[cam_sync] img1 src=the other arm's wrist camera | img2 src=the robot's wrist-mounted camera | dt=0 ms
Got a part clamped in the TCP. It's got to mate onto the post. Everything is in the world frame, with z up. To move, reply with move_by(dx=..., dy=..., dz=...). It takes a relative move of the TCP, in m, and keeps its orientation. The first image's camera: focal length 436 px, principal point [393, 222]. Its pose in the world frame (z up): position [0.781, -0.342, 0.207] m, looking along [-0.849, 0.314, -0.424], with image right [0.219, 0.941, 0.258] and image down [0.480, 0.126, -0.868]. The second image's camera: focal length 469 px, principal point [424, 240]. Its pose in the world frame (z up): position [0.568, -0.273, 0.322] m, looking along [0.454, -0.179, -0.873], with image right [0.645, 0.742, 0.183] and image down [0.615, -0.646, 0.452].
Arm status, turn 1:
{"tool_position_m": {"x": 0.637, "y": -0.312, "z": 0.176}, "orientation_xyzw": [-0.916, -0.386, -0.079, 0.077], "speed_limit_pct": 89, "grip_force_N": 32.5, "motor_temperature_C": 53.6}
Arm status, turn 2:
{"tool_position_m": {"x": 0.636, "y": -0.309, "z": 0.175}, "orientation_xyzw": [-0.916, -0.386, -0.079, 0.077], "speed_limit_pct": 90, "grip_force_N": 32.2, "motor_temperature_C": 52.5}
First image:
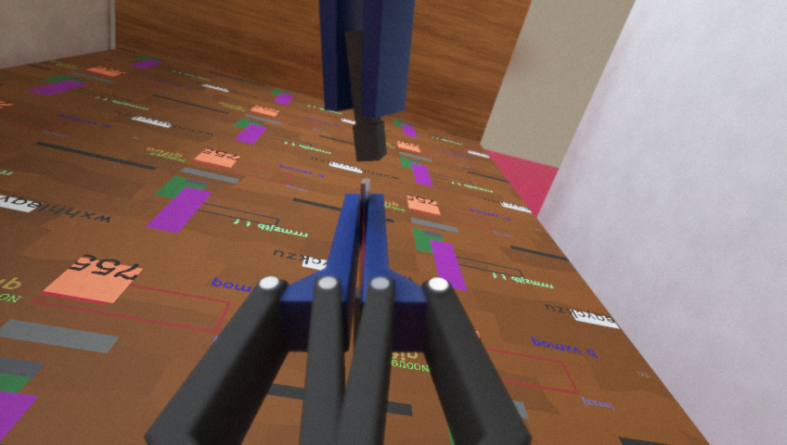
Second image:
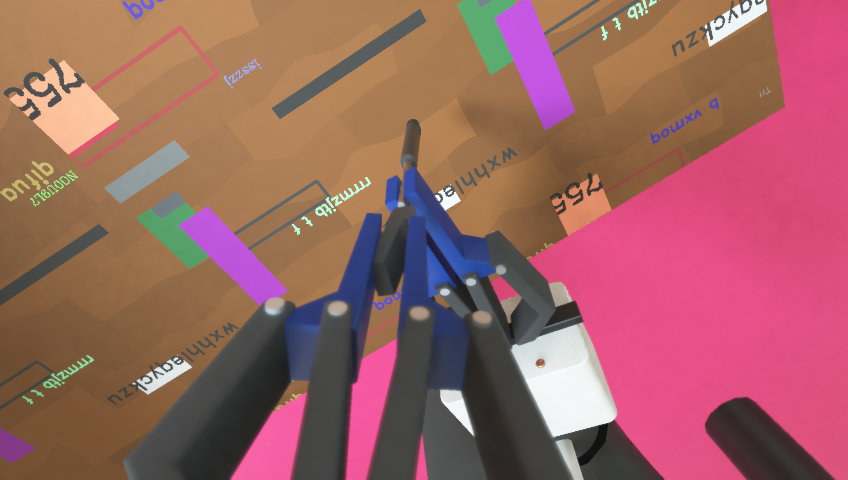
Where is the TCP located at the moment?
{"x": 0.636, "y": -0.309, "z": 0.175}
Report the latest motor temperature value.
52.5 C
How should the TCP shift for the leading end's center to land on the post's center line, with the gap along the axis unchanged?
move_by(dx=-0.002, dy=-0.002, dz=-0.001)
